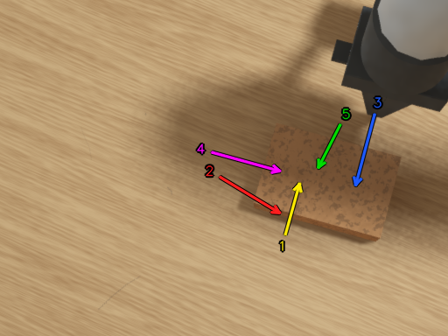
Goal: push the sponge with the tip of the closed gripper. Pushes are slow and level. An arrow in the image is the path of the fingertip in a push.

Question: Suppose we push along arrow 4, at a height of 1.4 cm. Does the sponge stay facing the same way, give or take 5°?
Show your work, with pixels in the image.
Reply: The push goes from (212, 152) to (279, 170).
In the image, it goes mostly right.
The center of mass is at (326, 182).
The push's line passes through the center of mass.
Pushing right, through the center of mass, slides it with almost no turn.
Answer: Yes
